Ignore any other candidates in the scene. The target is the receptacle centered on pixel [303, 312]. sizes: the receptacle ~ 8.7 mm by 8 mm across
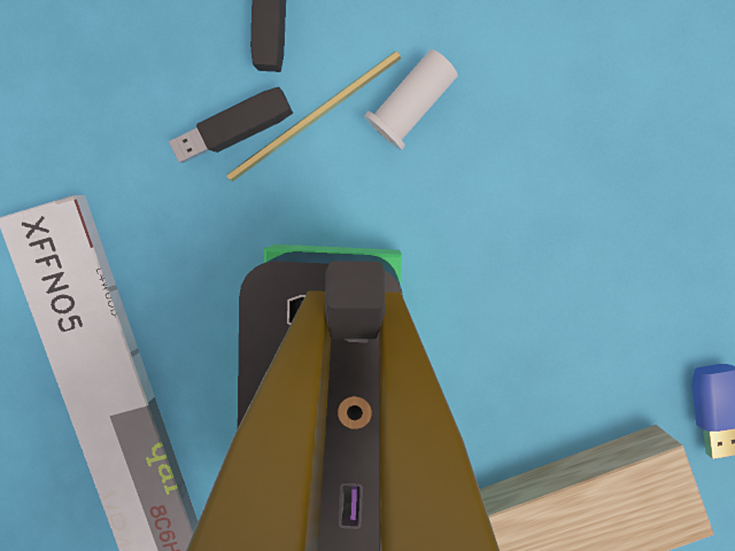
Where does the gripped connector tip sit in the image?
[353, 327]
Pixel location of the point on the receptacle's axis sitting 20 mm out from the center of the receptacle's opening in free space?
[292, 328]
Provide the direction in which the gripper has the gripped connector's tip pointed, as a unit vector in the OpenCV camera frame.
[-0.03, 0.27, 0.96]
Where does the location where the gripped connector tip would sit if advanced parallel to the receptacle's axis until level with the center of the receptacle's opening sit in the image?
[355, 317]
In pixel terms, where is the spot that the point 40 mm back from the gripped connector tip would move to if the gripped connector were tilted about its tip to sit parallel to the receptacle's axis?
[343, 375]
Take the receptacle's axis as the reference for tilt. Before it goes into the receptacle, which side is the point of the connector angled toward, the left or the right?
It's angled toward the left.
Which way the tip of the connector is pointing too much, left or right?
It points too much to the left.
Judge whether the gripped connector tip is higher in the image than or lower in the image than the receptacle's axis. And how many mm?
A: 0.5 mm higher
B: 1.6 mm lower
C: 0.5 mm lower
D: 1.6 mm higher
B
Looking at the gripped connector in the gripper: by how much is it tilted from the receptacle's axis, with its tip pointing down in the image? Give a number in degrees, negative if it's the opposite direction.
23
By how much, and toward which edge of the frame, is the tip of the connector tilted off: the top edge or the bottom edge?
23° toward the bottom edge
